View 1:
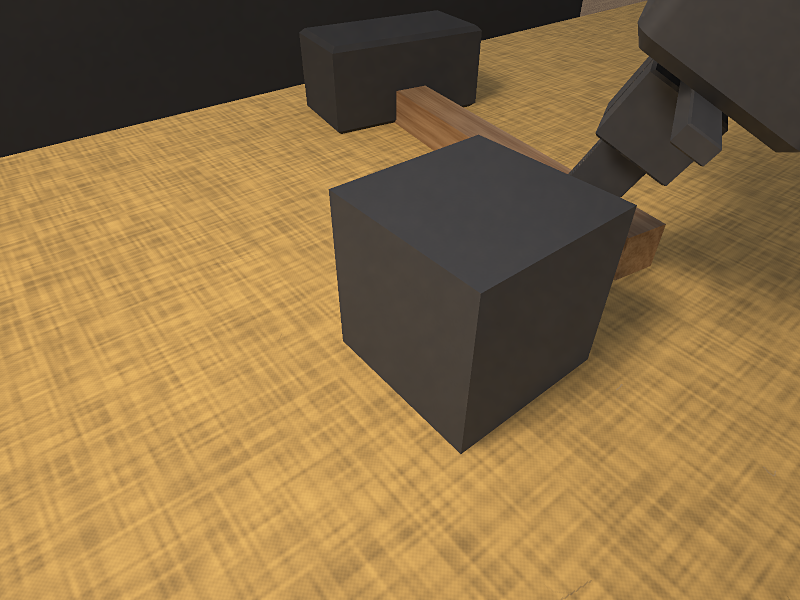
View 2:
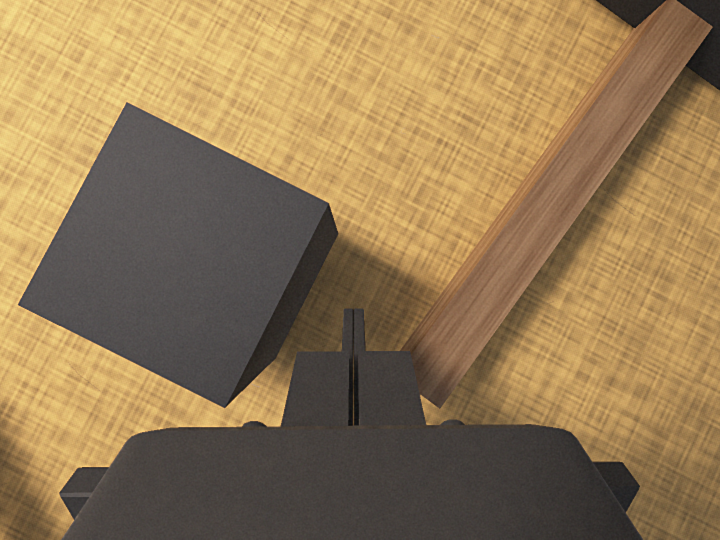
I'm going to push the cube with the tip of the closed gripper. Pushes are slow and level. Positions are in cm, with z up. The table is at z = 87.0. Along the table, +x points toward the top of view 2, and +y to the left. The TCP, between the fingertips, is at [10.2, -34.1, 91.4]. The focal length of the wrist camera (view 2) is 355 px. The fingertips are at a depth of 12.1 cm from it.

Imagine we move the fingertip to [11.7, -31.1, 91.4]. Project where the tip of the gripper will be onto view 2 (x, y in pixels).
[266, 288]

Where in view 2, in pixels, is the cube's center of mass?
[218, 260]

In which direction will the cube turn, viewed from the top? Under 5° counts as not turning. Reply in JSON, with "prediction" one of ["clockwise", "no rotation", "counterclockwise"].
{"prediction": "no rotation"}
